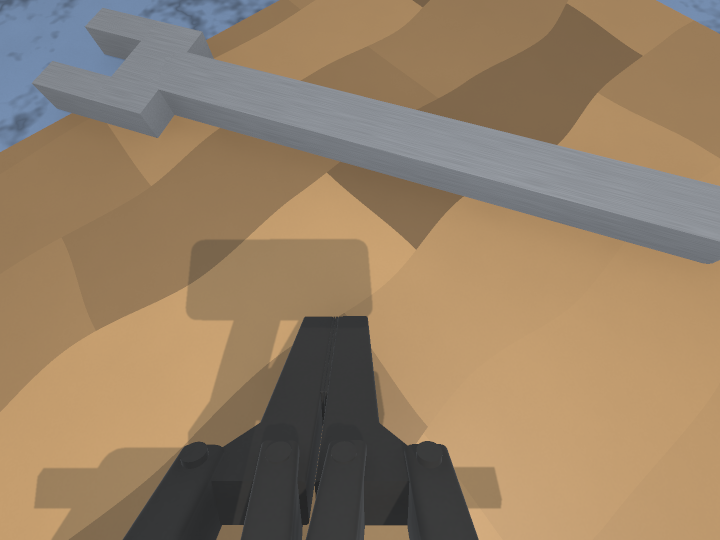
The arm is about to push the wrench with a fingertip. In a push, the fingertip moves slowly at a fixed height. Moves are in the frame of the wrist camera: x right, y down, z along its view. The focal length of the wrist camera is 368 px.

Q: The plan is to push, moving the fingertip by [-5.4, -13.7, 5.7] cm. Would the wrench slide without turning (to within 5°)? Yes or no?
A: No

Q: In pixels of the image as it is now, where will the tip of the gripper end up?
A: [233, 30]

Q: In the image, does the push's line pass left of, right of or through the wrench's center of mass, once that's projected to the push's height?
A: Left of it
